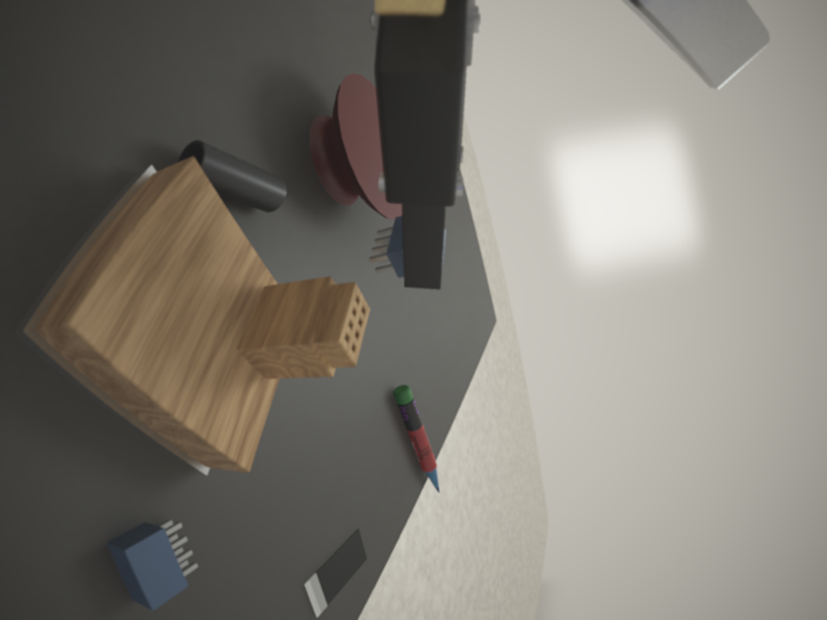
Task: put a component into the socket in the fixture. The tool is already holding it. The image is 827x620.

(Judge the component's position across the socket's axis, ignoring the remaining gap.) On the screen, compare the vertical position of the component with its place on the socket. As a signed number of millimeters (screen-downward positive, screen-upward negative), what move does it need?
+23.1 mm

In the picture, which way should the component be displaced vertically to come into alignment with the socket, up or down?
Down

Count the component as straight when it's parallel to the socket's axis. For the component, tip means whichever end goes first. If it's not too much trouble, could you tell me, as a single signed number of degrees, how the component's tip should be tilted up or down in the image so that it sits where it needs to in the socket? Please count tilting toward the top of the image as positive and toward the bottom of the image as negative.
+4.4°

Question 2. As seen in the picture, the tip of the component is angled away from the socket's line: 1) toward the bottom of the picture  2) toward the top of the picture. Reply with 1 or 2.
1

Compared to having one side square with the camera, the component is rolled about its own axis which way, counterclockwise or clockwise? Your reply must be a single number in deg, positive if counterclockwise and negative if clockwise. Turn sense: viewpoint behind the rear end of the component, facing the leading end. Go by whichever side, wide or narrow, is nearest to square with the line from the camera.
34.7

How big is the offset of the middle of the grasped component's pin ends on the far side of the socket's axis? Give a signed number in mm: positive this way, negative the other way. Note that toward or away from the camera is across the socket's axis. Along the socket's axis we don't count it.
23.4

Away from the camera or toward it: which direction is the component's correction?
Toward the camera.

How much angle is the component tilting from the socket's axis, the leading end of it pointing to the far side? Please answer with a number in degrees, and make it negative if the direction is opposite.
1.3

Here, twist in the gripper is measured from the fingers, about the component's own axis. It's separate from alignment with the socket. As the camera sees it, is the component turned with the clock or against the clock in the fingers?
with

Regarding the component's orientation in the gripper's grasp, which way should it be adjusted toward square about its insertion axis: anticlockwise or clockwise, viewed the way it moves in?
Anticlockwise
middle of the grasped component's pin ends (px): (376, 251)
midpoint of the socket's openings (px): (356, 323)
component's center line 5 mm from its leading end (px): (389, 248)
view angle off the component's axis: 67.6°
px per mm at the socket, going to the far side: 1.4
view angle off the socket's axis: 64.8°
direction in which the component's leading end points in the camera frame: [-0.93, 0.17, 0.33]

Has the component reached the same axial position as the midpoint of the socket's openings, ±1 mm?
yes
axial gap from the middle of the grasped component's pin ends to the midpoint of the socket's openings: 0.8 mm
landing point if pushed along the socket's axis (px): (374, 251)
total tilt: 4.6°
